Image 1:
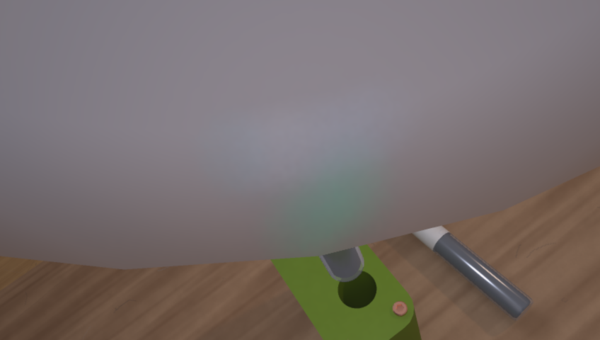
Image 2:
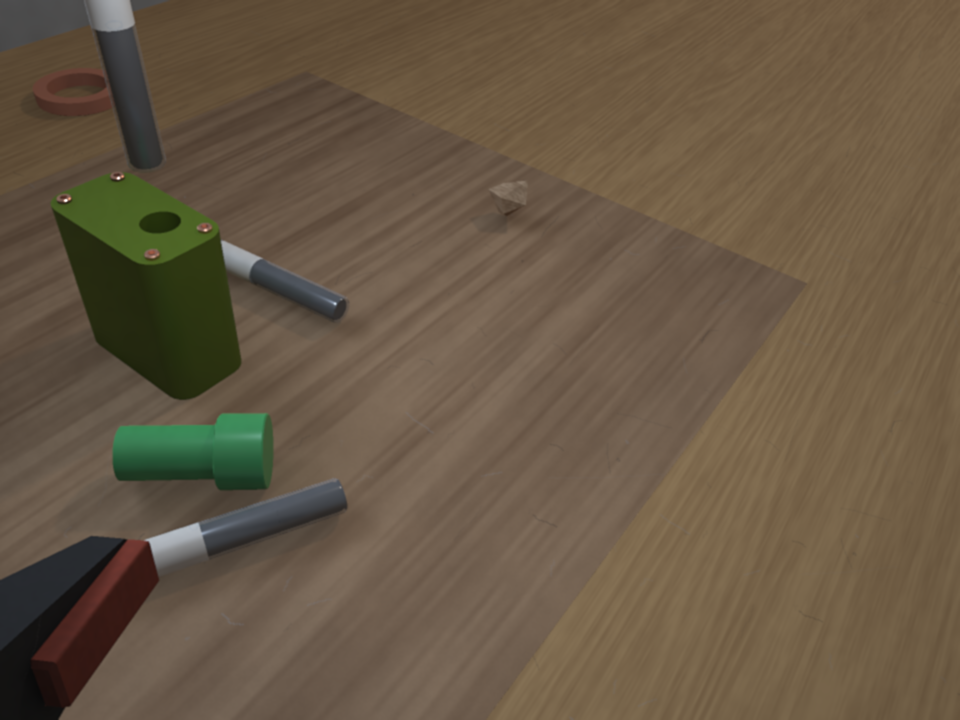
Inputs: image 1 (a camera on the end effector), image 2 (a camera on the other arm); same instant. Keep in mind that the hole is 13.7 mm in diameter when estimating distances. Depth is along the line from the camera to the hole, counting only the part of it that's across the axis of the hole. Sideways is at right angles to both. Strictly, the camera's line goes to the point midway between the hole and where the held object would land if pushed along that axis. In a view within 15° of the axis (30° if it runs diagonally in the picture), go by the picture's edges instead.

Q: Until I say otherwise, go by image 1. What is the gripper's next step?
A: It's lined up and straight, so slide it straight in.
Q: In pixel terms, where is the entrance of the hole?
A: (357,288)
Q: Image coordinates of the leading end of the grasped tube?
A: (345,264)
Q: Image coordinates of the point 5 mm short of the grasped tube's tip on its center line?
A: (342,258)
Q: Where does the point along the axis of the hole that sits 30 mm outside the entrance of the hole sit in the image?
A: (340,255)
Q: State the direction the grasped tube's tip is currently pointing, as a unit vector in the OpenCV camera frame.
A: [0.28, 0.55, 0.79]
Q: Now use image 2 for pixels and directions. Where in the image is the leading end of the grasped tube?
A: (147,164)
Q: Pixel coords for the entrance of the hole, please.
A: (160,222)
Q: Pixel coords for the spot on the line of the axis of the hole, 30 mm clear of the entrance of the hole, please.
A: (141,142)
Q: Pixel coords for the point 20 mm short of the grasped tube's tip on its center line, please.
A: (133,106)
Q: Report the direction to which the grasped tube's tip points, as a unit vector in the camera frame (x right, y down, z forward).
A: [-0.05, 0.75, 0.66]
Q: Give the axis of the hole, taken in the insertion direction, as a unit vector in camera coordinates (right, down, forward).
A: [-0.07, 0.73, 0.68]
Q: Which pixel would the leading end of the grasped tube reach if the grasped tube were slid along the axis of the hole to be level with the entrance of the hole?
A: (160,221)
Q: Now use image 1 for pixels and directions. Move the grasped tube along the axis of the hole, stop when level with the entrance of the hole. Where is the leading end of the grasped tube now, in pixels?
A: (357,288)
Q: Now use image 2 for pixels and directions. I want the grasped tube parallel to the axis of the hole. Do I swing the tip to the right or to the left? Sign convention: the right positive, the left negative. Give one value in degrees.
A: -1
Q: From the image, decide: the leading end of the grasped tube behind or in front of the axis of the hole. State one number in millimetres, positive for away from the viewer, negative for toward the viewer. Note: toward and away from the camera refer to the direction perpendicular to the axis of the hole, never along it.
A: 0
